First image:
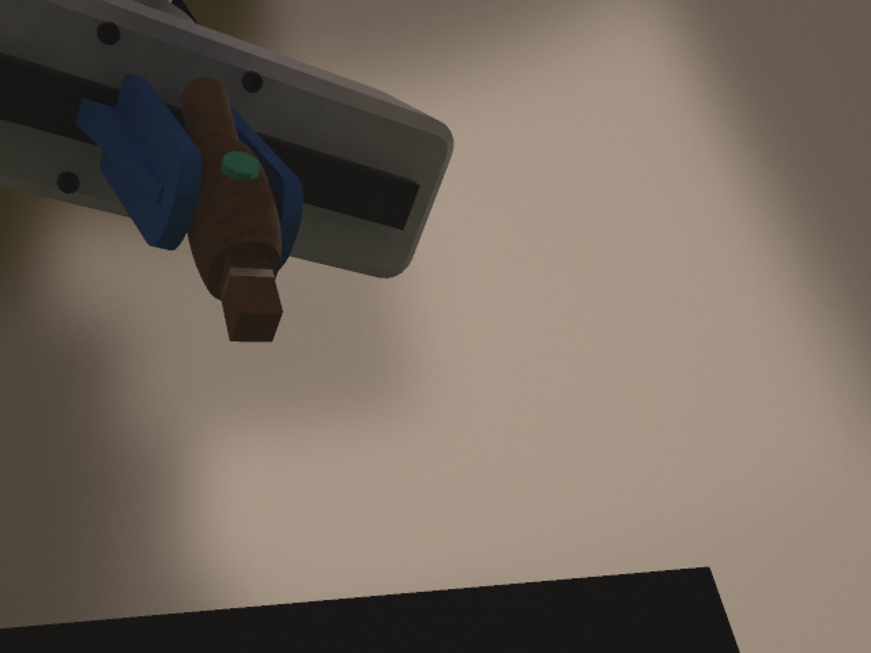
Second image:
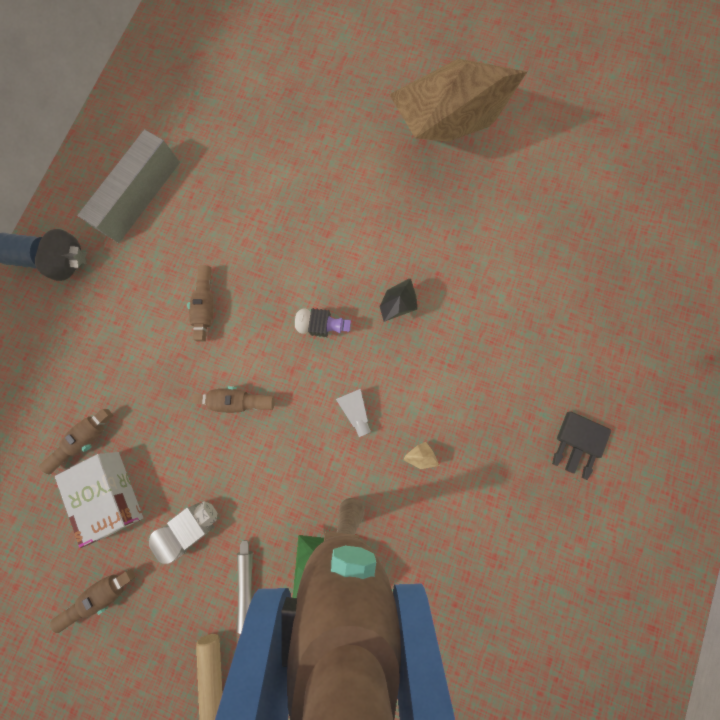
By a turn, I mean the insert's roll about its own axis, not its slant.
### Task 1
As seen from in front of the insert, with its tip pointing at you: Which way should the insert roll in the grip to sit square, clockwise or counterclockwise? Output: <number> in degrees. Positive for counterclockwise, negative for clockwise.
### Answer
-10
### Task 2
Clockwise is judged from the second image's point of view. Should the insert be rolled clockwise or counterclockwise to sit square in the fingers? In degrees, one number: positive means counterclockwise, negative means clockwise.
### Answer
+10
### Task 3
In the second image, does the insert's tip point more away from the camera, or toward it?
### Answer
Away
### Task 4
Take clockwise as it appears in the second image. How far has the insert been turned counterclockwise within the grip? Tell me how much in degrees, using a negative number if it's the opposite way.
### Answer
-10
